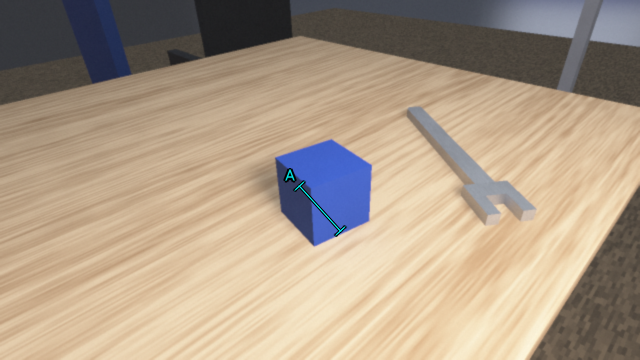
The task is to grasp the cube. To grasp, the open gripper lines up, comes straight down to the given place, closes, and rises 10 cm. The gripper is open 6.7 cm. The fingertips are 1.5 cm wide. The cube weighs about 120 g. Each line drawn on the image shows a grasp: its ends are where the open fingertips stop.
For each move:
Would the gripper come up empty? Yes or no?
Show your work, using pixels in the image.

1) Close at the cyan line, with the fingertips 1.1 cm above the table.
Open fingertips: (299, 186) and (340, 231)
Way in: clear.
The fingers overlap it by 3.9 cm from their tips.
Width at the pads: 5.1 cm
Once gripped, the pads press on it about 5° from head-on.
Weight: about 120 g
Center of mass: (323, 190), 0.5 cm horizontally from the middle of where it's gripped
The pads can hold that.
Answer: No
